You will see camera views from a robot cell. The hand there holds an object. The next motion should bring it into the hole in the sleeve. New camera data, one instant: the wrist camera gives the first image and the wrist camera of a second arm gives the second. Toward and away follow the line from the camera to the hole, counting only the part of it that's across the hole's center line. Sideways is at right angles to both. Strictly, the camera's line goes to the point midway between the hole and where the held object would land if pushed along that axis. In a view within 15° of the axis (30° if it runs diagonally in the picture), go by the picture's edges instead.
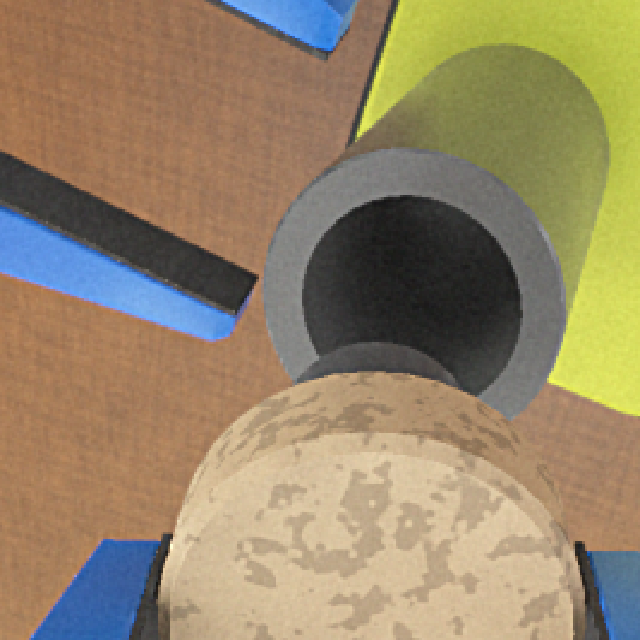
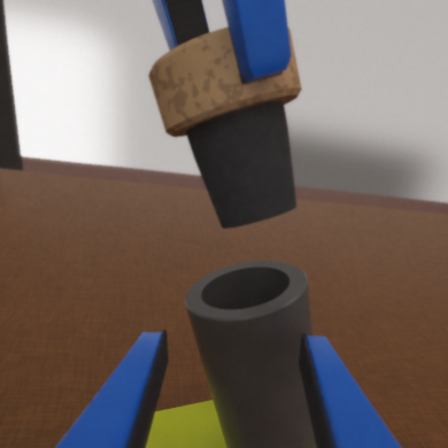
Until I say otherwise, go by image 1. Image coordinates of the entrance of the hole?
(410, 309)
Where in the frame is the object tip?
(376, 435)
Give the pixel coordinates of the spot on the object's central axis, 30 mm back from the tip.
(372, 605)
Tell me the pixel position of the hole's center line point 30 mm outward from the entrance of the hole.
(337, 429)
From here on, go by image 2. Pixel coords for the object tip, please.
(258, 216)
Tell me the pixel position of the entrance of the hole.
(244, 286)
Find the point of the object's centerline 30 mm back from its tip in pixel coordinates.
(222, 73)
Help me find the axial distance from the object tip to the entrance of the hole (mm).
15.9 mm
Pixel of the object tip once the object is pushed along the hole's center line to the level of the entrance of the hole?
(268, 277)
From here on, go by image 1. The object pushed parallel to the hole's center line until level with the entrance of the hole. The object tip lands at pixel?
(409, 373)
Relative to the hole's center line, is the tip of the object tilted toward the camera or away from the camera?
Away
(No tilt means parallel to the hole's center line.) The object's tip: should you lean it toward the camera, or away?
toward
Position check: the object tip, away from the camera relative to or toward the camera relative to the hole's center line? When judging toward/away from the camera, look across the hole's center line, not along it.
Away
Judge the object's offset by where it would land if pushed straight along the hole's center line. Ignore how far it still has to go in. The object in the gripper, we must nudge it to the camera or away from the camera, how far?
To the camera, 6.1 mm.
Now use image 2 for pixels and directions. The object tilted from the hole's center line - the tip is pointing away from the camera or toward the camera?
Toward
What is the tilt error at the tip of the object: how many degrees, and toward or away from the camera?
11° toward the camera
